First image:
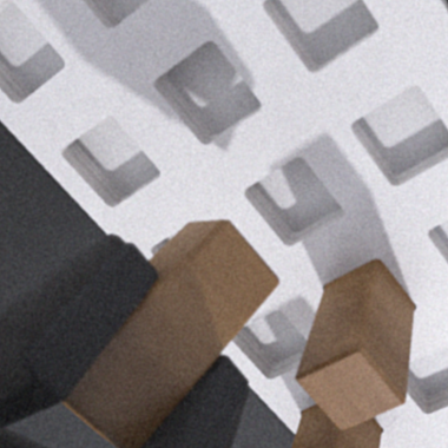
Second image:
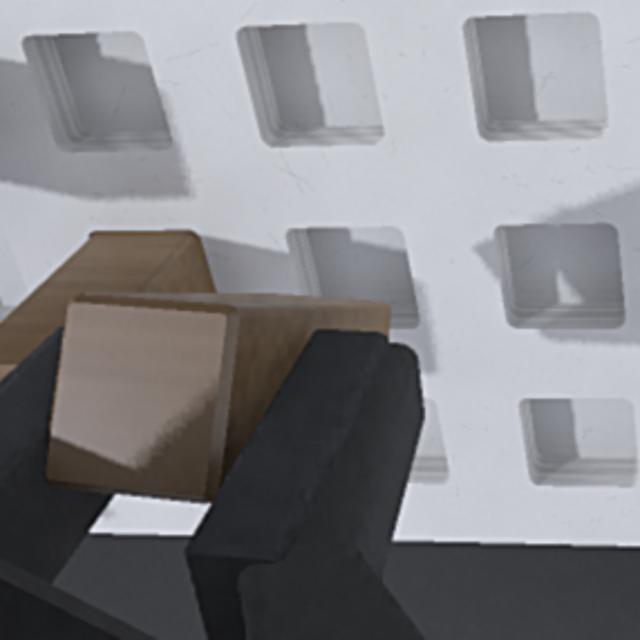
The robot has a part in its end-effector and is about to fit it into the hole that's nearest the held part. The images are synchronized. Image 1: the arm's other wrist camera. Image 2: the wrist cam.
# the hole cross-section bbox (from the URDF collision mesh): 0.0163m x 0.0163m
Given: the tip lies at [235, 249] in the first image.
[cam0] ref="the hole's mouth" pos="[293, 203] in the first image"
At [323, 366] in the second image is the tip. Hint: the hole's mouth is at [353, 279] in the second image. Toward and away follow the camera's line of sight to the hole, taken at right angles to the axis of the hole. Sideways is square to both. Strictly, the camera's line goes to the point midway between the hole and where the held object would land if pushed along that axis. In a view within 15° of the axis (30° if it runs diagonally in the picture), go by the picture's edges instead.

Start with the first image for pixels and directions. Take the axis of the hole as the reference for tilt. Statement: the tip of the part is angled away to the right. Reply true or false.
true

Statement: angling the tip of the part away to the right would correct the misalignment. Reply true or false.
false

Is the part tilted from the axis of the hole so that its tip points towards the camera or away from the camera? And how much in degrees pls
32.6° towards

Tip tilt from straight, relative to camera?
32.6° toward the camera.

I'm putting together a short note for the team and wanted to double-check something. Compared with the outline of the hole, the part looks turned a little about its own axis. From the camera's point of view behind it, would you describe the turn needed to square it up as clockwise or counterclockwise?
Counterclockwise

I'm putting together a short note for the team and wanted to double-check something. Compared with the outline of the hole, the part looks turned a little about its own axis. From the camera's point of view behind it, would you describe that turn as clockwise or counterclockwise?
Clockwise

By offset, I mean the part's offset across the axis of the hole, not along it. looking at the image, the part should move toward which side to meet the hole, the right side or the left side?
the right side
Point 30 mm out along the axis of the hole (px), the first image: [250, 287]
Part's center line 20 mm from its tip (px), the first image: [151, 338]
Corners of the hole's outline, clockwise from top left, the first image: [240, 191], [300, 154], [347, 215], [287, 248]
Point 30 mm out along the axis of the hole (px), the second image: [261, 436]
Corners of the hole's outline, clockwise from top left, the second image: [283, 228], [402, 226], [422, 328], [308, 329]
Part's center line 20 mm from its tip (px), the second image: [229, 381]
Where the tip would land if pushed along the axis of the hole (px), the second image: [382, 259]
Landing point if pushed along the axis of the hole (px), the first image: [269, 193]

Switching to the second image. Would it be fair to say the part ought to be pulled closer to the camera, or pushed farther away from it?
pushed

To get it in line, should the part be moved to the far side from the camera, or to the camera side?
To the far side from the camera, 5 mm.
